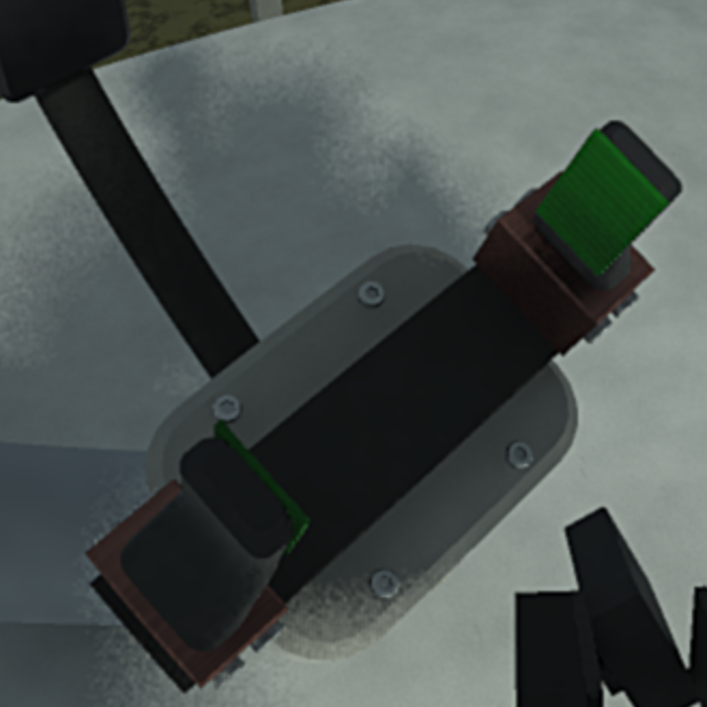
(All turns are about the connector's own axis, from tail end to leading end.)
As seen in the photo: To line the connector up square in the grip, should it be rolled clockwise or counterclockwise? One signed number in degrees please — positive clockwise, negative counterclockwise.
30

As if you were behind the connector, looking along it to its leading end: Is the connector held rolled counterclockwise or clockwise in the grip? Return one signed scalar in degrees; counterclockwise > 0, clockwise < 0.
30

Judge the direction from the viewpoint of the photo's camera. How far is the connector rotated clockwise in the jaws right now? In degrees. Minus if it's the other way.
-30
